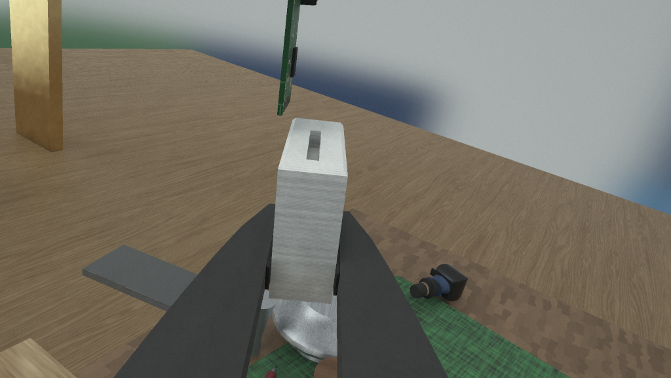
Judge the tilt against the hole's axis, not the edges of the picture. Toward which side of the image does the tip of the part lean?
Left
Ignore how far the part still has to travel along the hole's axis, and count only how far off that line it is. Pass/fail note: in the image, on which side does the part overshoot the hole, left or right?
Left
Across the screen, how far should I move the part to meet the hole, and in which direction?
10.6 mm to the right
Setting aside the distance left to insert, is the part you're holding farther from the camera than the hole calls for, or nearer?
Farther
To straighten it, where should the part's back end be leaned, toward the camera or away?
It should be leaned toward the camera.
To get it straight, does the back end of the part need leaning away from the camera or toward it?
Toward the camera
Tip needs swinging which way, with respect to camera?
Away from the camera.
